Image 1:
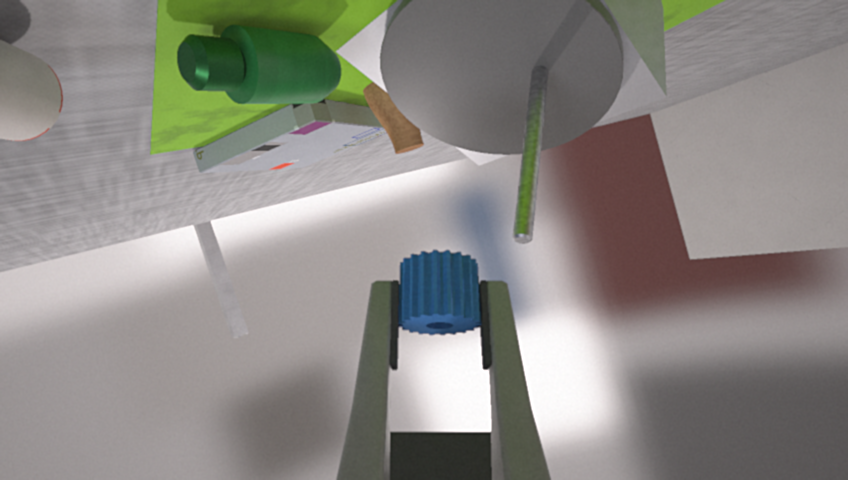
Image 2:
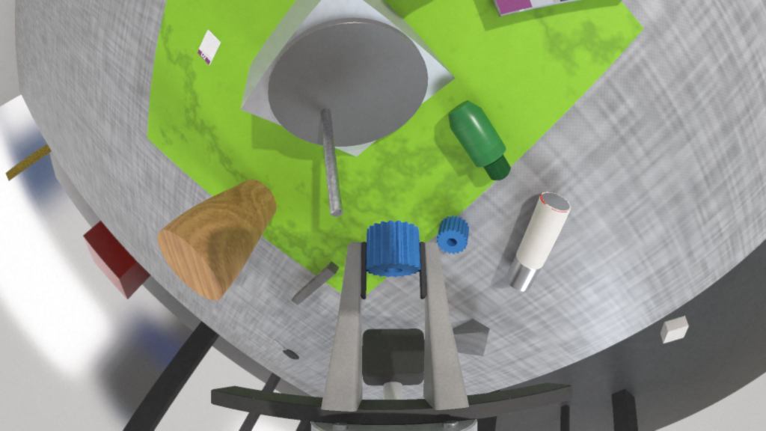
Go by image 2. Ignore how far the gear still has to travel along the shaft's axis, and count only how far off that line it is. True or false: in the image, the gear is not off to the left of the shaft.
True
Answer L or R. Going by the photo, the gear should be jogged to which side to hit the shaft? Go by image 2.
L
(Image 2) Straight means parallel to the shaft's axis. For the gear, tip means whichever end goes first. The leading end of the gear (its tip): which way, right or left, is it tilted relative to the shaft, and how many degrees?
Right, 10°
